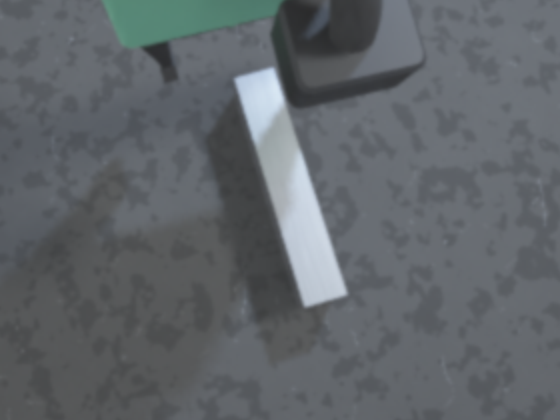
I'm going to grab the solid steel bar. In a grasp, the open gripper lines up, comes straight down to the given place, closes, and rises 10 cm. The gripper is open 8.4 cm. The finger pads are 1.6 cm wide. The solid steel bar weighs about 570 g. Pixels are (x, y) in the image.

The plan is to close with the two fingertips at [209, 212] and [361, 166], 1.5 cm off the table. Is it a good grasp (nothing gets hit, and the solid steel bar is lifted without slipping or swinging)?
Yes.
